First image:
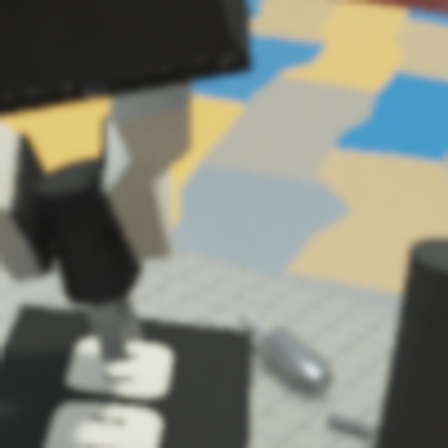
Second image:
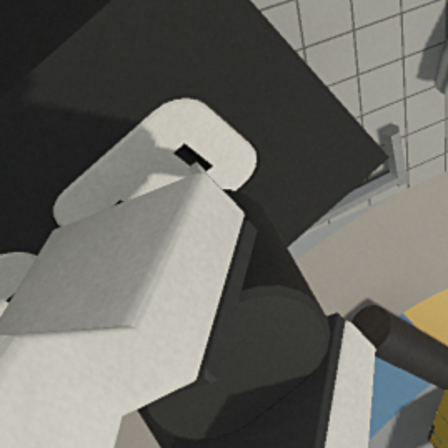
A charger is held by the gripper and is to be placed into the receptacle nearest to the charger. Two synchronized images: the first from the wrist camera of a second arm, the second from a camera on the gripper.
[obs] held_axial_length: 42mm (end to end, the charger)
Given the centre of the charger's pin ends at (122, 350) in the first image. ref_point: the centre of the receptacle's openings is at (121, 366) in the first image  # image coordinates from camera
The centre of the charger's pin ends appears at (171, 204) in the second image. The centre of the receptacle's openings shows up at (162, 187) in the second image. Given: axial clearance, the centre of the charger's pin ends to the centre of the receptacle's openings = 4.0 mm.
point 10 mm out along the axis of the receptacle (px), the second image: (190, 228)
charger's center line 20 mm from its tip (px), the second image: (198, 271)
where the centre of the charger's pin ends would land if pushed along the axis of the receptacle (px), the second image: (160, 188)
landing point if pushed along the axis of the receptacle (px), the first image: (121, 366)
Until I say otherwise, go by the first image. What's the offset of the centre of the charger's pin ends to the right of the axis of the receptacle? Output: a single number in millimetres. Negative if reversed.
0
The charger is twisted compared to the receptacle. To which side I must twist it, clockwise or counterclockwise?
Counterclockwise
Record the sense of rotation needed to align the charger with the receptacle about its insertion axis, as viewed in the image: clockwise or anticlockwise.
anticlockwise
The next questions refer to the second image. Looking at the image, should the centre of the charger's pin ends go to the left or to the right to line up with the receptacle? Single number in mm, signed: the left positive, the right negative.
0
